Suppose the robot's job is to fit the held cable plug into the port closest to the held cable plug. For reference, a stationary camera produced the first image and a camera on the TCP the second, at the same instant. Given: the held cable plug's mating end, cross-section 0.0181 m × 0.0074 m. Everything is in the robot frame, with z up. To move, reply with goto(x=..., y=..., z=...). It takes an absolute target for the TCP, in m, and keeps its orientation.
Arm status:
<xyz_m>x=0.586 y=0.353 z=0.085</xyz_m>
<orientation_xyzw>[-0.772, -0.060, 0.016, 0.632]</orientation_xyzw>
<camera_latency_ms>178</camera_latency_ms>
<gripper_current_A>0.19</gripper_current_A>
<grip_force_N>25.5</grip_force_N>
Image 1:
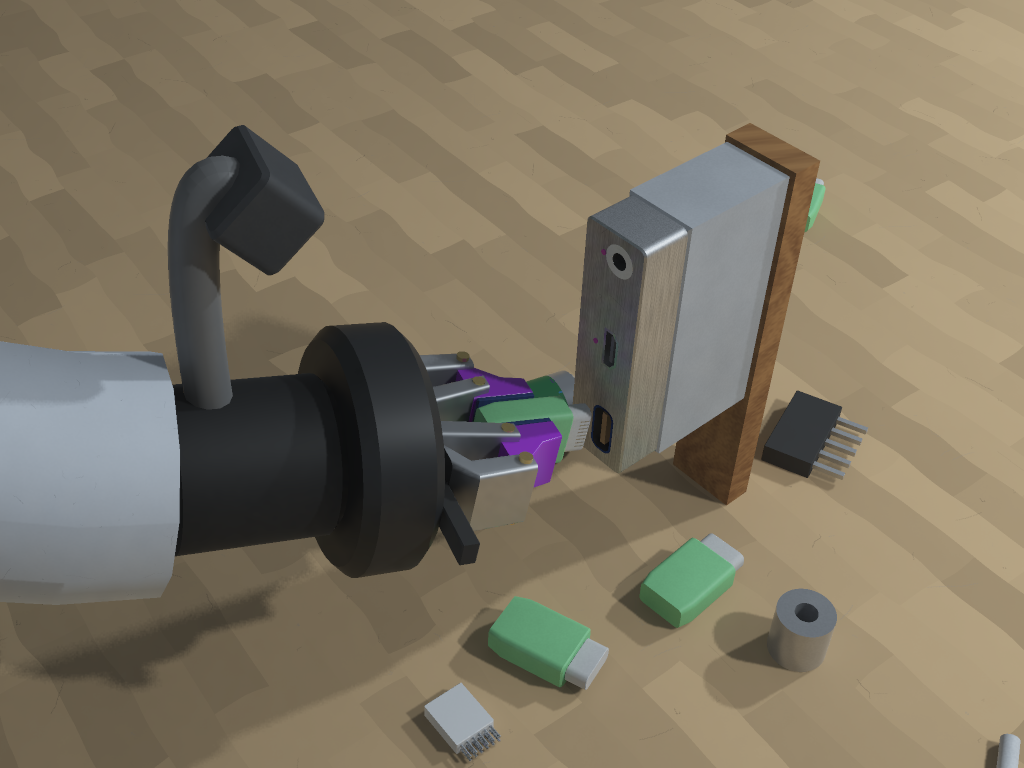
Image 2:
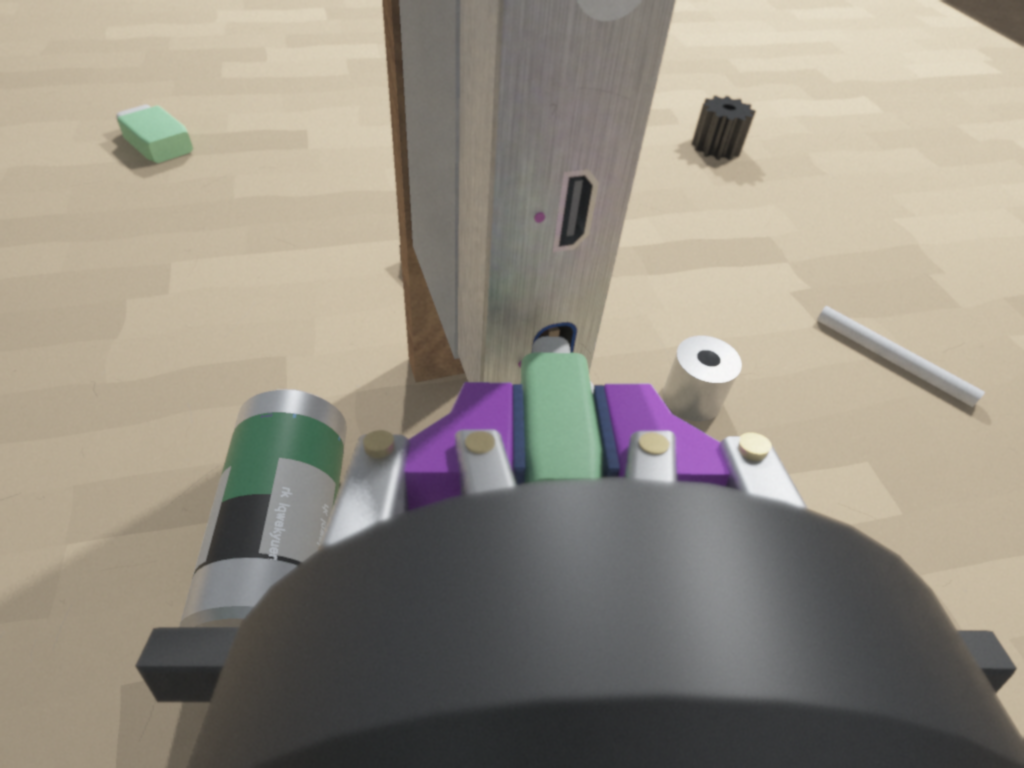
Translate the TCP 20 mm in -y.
goto(x=0.586, y=0.333, z=0.085)
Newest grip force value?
25.5 N
